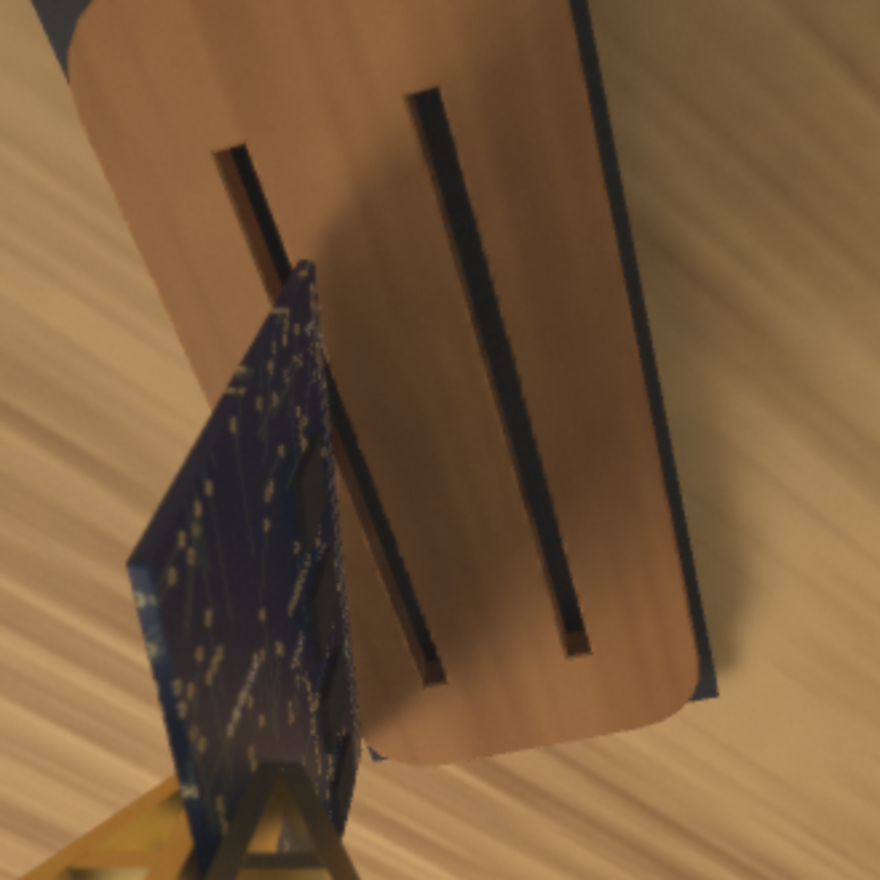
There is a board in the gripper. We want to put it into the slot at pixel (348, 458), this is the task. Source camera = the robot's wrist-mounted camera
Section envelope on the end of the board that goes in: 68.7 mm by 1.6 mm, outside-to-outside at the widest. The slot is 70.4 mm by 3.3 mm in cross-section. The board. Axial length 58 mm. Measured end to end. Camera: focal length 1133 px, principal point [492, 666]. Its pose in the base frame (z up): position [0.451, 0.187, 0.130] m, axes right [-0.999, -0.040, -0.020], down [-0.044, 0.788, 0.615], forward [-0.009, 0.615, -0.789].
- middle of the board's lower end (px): [335, 542]
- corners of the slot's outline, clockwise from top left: [214, 152], [244, 144], [446, 681], [423, 686]
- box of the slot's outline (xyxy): [214, 144, 446, 686]
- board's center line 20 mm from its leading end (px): [304, 640]
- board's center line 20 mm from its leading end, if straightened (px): [311, 639]
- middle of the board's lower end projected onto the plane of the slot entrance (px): [337, 535]
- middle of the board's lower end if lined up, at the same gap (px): [346, 464]

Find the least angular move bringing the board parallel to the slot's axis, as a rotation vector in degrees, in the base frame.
[1, -2, 0]

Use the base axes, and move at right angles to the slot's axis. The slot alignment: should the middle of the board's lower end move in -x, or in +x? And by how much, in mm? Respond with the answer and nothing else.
2 mm -x

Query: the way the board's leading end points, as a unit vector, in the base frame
[-0.04, -0.01, -1.00]

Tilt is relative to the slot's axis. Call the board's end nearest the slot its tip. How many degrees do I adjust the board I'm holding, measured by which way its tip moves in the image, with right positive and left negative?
-2.1°

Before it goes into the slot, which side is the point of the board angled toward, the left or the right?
It's angled toward the right.

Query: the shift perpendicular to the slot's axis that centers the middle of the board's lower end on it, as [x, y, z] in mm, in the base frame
[-1.8, -10.7, 0.0]

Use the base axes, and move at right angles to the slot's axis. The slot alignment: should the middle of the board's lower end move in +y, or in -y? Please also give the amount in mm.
11 mm -y

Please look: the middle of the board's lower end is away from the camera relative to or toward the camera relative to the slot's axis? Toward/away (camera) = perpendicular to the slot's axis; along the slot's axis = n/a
away

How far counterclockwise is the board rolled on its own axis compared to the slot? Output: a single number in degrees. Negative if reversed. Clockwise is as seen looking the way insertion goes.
-15.1

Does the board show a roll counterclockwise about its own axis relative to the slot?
no
